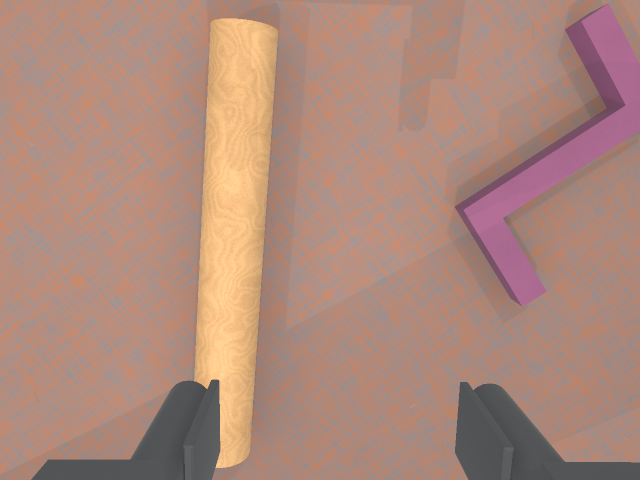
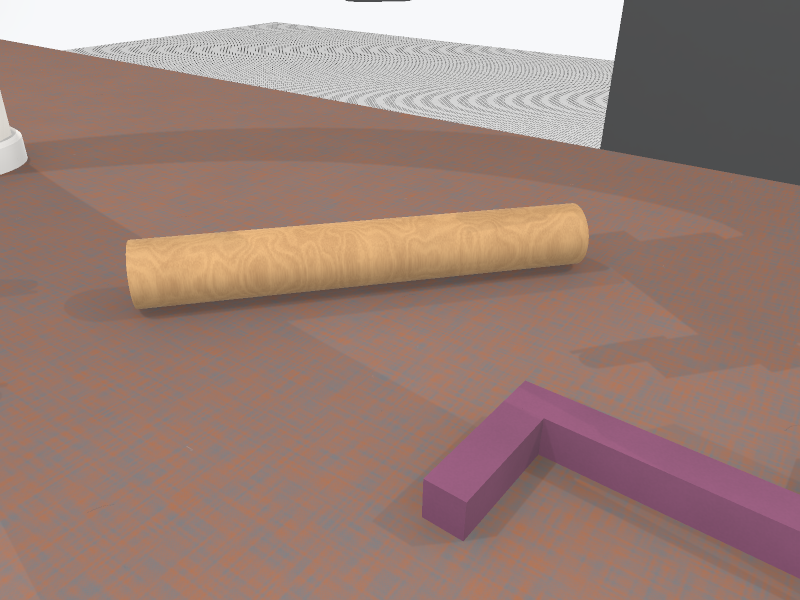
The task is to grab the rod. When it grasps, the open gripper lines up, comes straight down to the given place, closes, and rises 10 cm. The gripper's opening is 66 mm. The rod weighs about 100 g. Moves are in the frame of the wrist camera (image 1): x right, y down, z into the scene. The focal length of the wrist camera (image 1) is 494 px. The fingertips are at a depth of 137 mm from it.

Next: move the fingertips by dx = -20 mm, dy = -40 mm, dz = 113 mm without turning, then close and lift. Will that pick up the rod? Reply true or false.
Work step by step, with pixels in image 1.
Open fingertips: (225, 256) and (355, 258)
Their height above the table: 19 mm
Way in: a finger hits the rod at (220, 282).
Answer: false

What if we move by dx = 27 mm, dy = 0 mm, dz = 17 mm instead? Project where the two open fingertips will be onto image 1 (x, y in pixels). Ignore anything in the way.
(317, 396) and (527, 398)

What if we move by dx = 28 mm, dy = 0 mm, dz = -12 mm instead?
(322, 432) and (579, 433)

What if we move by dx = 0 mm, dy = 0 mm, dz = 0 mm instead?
(219, 415) and (455, 417)

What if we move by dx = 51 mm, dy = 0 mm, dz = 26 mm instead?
(390, 387) and (587, 389)

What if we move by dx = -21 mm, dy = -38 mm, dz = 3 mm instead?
(148, 277) and (380, 281)

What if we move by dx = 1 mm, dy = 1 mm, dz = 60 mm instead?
(253, 364) and (417, 365)

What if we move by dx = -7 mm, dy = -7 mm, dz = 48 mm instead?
(226, 352) and (402, 354)

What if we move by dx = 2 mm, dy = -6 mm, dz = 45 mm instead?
(250, 356) and (428, 358)
